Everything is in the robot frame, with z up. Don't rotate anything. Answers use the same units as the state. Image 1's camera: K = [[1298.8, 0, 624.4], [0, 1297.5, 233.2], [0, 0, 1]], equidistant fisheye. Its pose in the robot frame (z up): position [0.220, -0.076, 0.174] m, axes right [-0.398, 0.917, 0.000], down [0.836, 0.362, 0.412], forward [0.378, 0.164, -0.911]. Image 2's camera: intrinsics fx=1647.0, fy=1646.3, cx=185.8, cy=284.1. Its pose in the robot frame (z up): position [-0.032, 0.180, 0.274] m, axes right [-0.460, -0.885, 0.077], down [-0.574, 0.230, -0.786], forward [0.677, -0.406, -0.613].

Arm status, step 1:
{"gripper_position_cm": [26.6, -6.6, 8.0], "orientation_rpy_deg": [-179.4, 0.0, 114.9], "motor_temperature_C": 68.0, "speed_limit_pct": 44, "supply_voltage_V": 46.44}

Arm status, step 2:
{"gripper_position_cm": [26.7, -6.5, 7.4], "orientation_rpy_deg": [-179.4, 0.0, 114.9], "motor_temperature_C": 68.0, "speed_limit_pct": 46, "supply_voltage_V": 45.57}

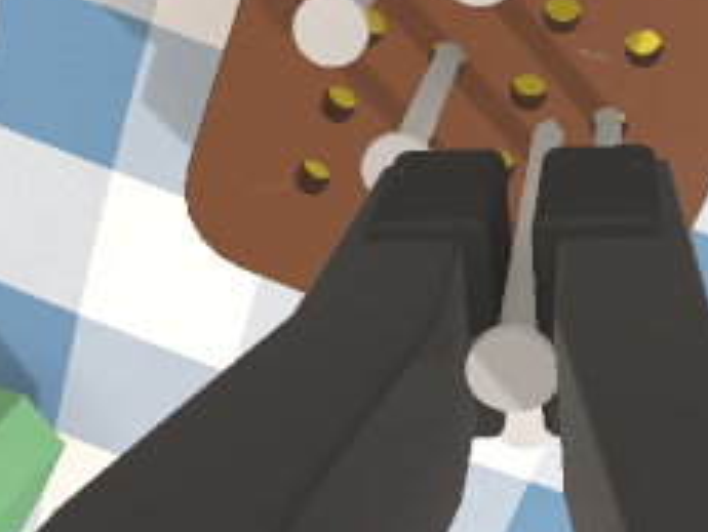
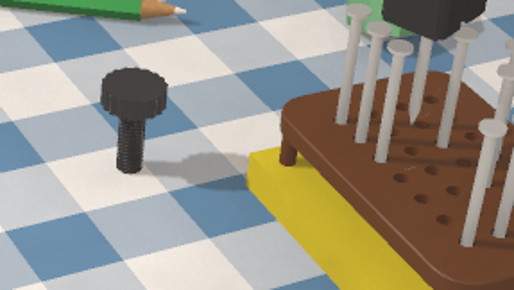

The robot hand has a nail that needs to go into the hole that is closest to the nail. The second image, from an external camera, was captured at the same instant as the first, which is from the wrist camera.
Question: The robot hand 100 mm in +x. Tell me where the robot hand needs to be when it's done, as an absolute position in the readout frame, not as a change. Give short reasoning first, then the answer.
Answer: Now at [26.7, -6.5, 7.4]
Move by [10.0, 0.0, 0.0]
x: 26.7 + 10.0 = 36.7
y: -6.5 + 0.0 = -6.5
z: 7.4 + 0.0 = 7.4
Answer: [36.7, -6.5, 7.4]
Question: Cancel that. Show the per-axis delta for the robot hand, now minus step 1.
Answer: [0.1, 0.1, -0.6]
